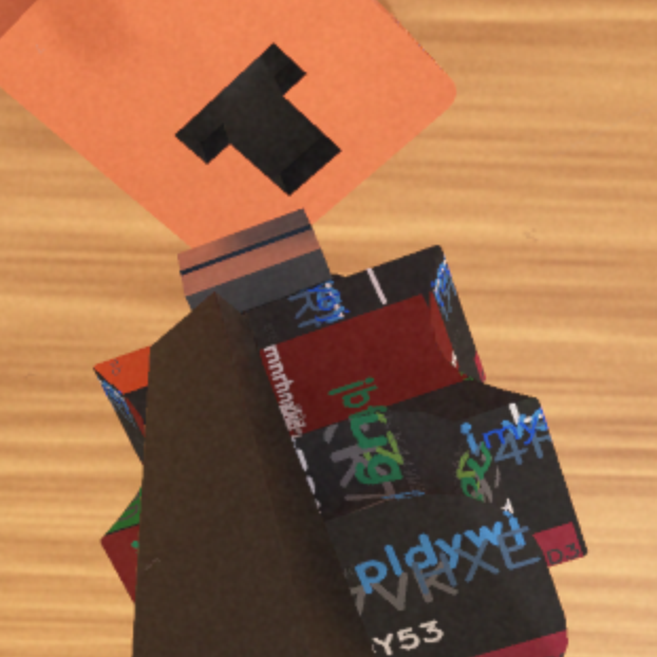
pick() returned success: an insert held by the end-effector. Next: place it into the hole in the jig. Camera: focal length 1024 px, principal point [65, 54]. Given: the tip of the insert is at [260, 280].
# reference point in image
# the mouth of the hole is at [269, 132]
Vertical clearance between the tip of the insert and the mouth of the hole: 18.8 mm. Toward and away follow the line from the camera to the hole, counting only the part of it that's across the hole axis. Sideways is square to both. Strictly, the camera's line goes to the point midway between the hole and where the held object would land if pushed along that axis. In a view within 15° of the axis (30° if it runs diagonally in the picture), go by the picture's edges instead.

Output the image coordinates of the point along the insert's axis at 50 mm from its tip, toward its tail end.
[362, 604]
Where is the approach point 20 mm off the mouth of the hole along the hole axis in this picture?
[299, 200]
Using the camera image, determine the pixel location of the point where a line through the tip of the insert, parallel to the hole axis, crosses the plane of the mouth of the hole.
[238, 209]
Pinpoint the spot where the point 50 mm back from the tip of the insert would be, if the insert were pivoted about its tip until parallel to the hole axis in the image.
[362, 604]
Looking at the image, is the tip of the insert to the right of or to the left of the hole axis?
Left
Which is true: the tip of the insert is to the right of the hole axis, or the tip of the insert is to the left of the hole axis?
Left
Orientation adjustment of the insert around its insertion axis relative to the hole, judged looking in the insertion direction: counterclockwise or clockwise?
counterclockwise
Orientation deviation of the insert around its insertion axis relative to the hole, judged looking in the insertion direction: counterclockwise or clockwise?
clockwise
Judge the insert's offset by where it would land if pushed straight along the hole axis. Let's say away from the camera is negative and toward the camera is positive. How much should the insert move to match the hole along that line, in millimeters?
+11 mm
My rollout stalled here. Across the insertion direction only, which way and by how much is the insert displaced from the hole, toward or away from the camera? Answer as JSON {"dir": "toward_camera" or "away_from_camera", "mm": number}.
{"dir": "away_from_camera", "mm": 11}
